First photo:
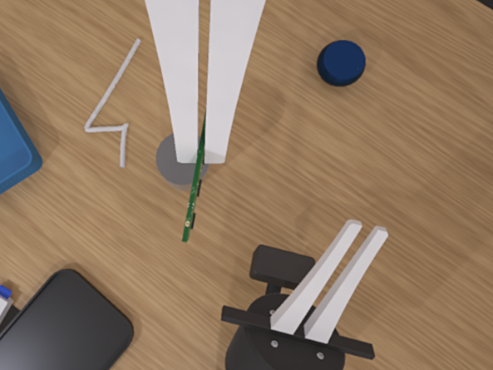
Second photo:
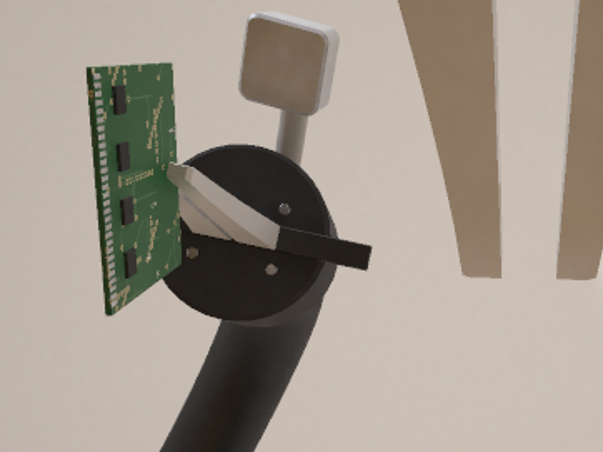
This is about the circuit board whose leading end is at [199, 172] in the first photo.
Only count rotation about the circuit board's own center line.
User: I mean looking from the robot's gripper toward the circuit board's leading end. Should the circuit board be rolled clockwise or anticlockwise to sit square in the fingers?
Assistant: Anticlockwise
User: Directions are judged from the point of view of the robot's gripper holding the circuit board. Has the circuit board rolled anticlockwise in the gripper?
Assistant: No
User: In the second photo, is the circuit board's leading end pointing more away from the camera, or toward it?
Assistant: Toward
